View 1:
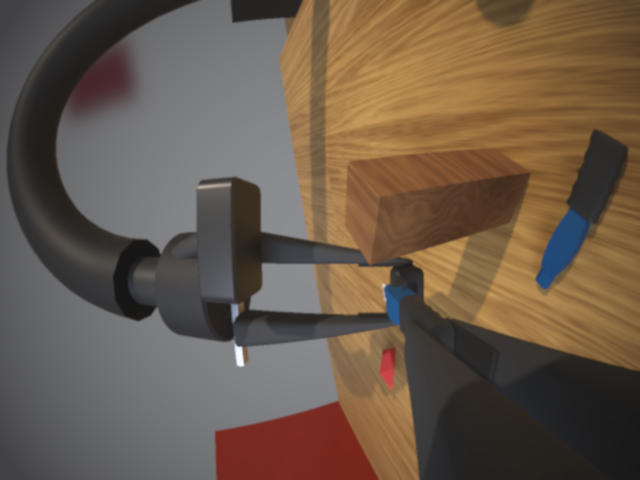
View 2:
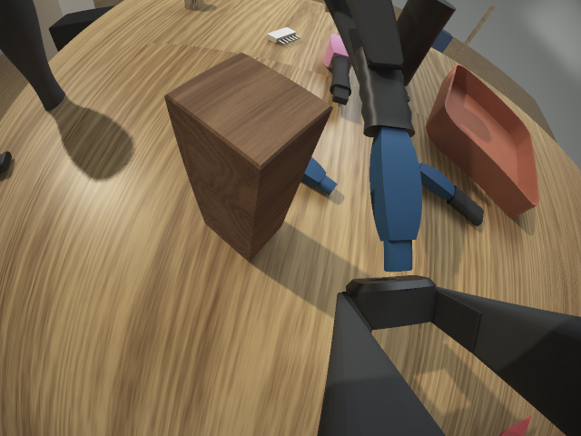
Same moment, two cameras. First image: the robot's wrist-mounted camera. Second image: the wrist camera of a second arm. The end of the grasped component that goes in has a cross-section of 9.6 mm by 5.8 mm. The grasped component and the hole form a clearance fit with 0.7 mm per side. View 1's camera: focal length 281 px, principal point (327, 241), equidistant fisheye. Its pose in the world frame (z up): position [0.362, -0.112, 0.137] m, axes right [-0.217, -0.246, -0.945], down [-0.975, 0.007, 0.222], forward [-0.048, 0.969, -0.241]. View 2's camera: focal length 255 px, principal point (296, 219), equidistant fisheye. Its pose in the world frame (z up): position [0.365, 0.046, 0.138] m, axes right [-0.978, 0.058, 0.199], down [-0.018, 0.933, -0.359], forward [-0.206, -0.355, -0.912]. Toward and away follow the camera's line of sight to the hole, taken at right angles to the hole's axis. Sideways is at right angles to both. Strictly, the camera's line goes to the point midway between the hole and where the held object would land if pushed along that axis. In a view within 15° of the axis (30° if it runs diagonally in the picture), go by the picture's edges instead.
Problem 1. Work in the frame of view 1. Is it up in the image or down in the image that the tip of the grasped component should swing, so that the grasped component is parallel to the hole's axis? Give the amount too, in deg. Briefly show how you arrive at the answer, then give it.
Tip at (388, 291)
50 mm back along its center line: (412, 317)
If it were straight, that would be at (412, 317)
The difference has a component of 0.0 px down in the image
At about 2.21 px/mm, that's 0.0 / 2.21 = 0.0 mm
Its tail end leans asin(0.0 / 50) = 0° that way
Final answer: 0°

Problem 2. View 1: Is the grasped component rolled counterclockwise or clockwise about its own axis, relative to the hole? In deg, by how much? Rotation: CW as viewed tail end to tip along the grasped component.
2° counterclockwise
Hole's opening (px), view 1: (412, 289)
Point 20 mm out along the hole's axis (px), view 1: (422, 297)
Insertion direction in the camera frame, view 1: [0.01, -0.05, 1.00]
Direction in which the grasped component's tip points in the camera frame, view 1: [0.01, -0.05, 1.00]
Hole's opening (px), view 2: (382, 279)
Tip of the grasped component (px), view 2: (398, 270)
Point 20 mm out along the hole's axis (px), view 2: (381, 226)
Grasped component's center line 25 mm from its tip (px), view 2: (395, 192)
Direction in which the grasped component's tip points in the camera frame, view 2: [0.00, 0.99, -0.11]
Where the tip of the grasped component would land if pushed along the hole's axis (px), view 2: (398, 285)
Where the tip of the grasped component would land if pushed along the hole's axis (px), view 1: (387, 290)
